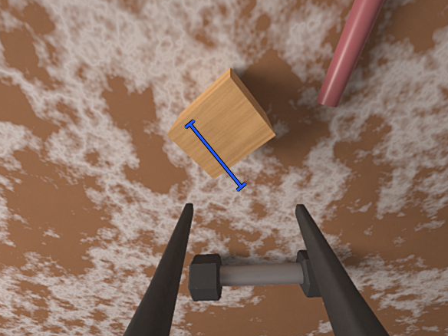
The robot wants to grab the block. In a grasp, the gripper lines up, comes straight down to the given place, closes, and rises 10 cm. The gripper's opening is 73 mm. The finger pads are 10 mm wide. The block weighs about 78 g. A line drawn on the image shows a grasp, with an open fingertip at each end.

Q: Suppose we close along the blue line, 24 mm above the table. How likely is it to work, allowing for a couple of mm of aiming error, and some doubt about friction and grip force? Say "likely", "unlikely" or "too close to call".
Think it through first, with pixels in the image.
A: Open fingertips: (189, 124) and (241, 186)
Way in: a finger hits the block at (187, 133).
Answer: unlikely
